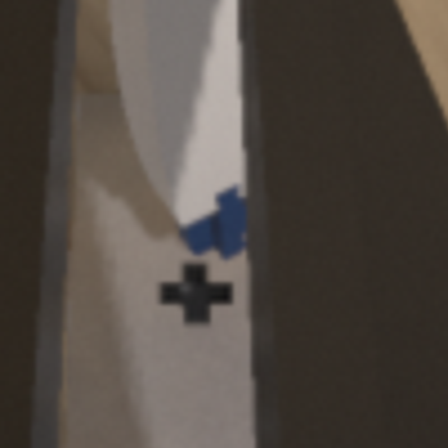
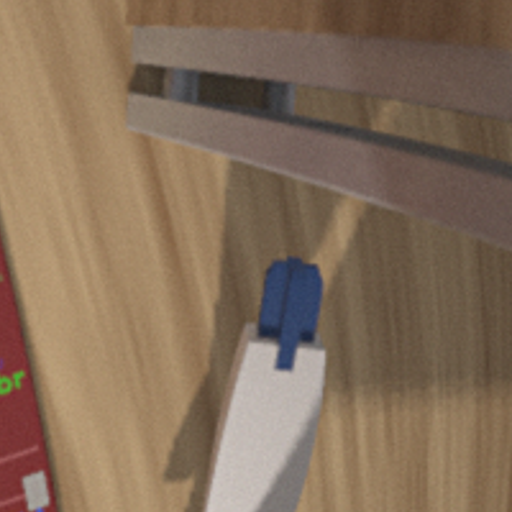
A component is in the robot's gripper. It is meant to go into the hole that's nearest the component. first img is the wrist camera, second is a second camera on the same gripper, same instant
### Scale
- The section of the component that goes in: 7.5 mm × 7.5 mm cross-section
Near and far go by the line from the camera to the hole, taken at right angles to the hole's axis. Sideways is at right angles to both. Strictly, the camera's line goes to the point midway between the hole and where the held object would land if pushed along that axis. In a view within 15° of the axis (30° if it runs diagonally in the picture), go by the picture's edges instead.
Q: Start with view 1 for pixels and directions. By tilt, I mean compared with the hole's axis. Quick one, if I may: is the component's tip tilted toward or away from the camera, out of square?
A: Toward
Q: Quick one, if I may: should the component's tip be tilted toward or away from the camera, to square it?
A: Away
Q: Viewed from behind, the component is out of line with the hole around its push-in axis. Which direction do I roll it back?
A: Clockwise
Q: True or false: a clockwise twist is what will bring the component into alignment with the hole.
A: True
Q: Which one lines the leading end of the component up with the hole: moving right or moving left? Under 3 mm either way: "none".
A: none
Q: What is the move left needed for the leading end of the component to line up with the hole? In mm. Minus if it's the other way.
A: 2.1
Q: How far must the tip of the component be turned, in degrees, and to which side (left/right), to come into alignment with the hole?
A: 6 degrees, left
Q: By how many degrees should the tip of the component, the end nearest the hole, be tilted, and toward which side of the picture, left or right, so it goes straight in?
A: 6° to the left
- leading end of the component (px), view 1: [218, 238]
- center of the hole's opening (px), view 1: [195, 293]
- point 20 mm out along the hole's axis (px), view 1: [199, 197]
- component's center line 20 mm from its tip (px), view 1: [203, 118]
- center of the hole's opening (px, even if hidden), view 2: [324, 168]
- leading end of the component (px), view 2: [296, 264]
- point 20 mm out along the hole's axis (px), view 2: [297, 327]
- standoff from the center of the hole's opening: 11.9 mm
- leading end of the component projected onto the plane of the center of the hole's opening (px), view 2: [311, 167]
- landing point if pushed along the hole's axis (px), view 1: [215, 293]
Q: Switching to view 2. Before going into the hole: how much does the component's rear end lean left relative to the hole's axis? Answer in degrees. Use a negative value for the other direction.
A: -2
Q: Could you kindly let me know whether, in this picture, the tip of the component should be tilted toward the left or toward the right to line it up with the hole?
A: The tip should be tilted toward the right.
